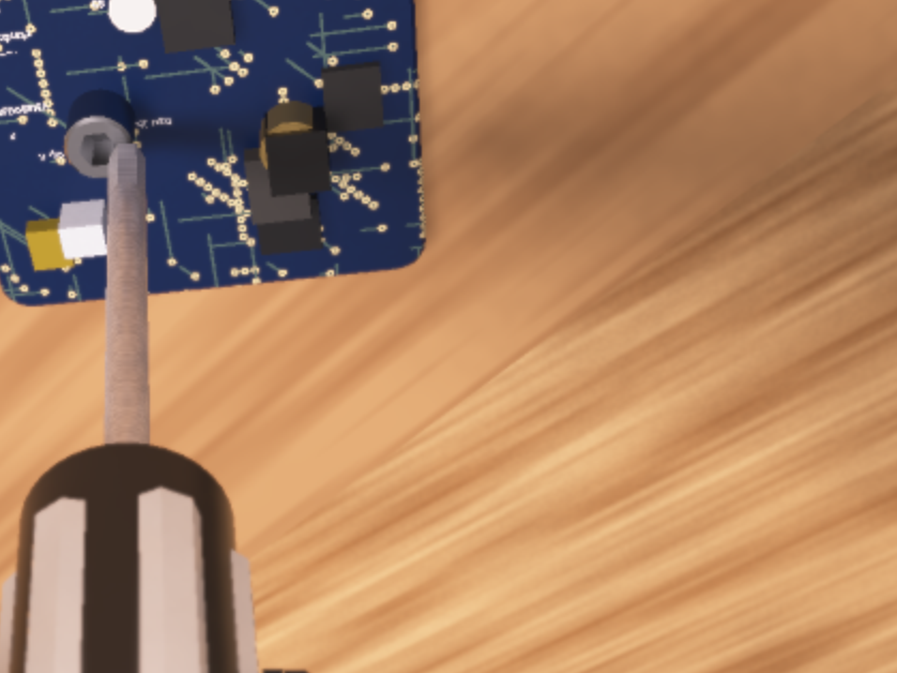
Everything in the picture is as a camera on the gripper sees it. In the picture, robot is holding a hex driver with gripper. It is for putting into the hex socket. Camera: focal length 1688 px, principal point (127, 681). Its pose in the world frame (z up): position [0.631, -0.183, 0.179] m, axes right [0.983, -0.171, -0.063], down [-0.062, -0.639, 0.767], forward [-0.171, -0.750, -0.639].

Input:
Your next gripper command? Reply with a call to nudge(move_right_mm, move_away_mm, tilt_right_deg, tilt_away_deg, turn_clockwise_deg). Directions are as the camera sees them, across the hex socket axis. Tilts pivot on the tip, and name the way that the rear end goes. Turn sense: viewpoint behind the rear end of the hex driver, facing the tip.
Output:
nudge(-3.4, -0.3, -3, 7, -10)
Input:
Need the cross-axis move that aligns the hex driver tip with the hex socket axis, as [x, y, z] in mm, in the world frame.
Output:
[-3.2, 1.2, 0.0]
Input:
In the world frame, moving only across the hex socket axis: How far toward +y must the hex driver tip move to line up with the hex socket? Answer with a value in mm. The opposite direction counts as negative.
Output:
1.2
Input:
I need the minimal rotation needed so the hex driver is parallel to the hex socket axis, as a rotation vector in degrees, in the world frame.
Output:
[6, -5, 0]
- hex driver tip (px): (127, 157)
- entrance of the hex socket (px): (98, 149)
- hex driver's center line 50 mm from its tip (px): (127, 407)
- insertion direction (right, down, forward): [0.06, -0.77, 0.64]
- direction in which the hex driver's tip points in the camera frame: [0.00, -0.69, 0.72]
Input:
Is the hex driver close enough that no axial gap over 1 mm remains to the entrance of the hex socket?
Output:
yes
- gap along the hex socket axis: 0.4 mm
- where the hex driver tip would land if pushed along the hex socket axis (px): (127, 155)
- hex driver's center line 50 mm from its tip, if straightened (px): (94, 454)
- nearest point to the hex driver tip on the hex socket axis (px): (97, 151)
